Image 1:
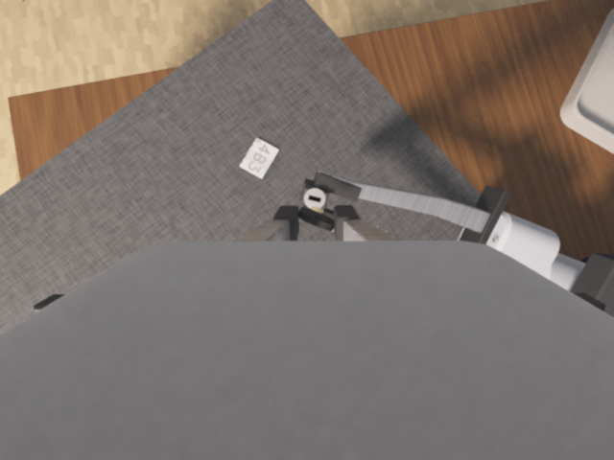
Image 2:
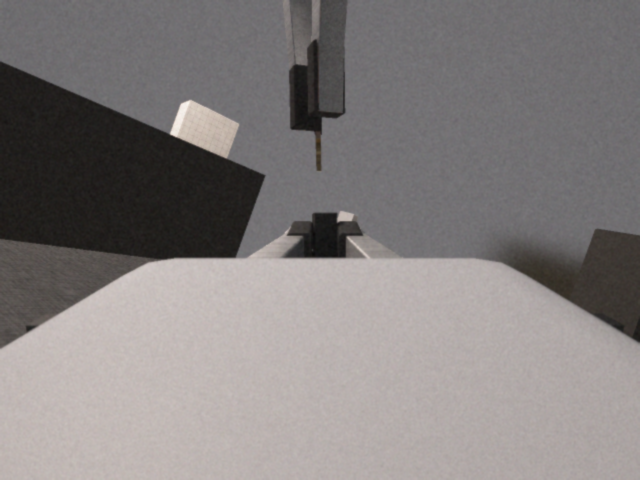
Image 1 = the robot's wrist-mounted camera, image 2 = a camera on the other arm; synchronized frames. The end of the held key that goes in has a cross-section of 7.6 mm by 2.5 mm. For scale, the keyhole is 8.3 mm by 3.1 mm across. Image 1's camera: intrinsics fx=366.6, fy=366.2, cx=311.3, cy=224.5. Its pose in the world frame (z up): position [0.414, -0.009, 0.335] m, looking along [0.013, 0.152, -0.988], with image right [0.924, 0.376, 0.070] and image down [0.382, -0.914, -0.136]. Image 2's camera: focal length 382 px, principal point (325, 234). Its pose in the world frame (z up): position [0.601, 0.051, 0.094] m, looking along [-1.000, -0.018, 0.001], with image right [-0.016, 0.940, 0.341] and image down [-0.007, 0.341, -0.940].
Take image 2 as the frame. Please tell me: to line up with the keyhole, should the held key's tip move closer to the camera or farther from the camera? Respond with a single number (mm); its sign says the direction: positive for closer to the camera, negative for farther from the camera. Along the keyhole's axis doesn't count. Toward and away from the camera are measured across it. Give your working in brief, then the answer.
Tip at (319, 171), keyhole at (324, 212)
Gap along the axis ≈ 20.1 mm
Pushed straight in, it lands at (319, 212)
Its miss has a component of 0.1 px closer to the camera
Scale that way ≈ 0.03 px/mm
Offset = 0.1 / 0.03 = 3.3 mm
Final answer: -3.3
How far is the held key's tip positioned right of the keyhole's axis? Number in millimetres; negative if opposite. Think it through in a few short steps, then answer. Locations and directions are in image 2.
Tip at (319, 171), keyhole at (324, 212)
Gap along the axis ≈ 20.1 mm
Pushed straight in, it lands at (319, 212)
Its miss has a component of 4.2 px left
Scale that way ≈ 2.03 px/mm
Offset = 4.2 / 2.03 = 2.1 mm
Final answer: -2.1
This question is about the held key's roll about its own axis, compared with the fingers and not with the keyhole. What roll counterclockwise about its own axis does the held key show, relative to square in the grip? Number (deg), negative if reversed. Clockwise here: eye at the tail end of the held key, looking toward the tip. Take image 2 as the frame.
-23
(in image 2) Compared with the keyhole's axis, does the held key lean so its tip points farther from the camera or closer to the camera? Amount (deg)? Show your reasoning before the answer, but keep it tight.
Tip at (319, 171)
20 mm back along its center line: (318, 129)
If it were straight, that would be at (318, 129)
The difference has a component of 0.2 px farther from the camera
At about 0.48 px/mm, that's 0.2 / 0.48 = 0.4 mm
Its tail end leans asin(0.4 / 20) = 1° that way, so its tip points closer to the camera
Final answer: 1 degree closer
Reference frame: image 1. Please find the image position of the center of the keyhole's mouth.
(314, 198)
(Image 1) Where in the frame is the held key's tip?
(317, 209)
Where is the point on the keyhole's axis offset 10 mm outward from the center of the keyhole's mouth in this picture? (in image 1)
(314, 201)
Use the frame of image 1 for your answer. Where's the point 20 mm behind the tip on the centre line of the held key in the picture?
(316, 215)
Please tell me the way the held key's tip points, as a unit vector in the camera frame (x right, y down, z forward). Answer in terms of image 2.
[0.02, 1.00, 0.03]
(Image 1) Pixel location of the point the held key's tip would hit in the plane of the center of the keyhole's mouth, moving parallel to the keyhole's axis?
(317, 203)
